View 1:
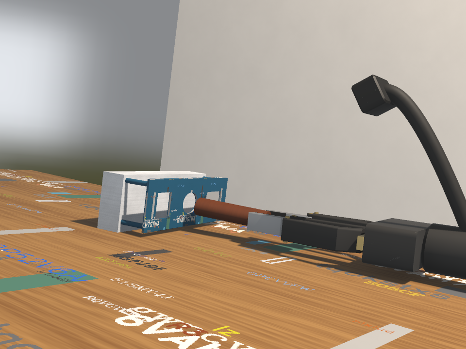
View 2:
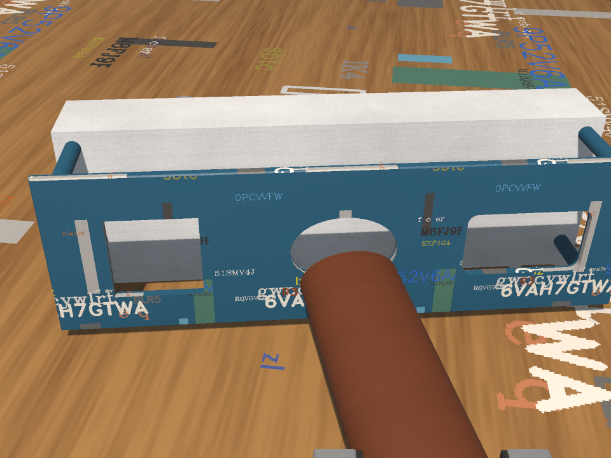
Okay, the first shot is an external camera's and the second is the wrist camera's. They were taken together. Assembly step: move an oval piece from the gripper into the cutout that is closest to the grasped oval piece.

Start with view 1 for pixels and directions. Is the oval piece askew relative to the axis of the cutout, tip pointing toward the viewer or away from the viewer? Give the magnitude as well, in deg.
Toward, 6°

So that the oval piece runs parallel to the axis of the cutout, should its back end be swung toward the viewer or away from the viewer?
Toward

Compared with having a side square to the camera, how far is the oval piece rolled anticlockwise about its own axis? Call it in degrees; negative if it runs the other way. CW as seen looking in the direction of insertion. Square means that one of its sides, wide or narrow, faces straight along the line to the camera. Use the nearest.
9

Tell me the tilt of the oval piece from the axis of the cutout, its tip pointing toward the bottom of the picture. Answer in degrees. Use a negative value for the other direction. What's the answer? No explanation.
-1

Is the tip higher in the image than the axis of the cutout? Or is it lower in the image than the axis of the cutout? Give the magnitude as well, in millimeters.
Lower, 1.8 mm
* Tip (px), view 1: (199, 206)
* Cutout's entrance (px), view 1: (190, 203)
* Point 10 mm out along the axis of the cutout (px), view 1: (198, 204)
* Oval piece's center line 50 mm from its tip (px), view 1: (243, 215)
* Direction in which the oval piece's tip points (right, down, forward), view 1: [-0.93, -0.17, 0.32]
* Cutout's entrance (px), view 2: (344, 251)
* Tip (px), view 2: (348, 278)
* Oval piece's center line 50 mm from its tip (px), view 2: (401, 415)
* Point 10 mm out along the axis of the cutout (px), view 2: (348, 271)
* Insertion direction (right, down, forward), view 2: [-0.09, -0.53, 0.84]
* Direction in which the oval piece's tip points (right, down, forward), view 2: [-0.19, -0.56, 0.81]
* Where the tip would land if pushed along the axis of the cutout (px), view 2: (343, 256)
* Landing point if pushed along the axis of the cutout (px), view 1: (190, 204)
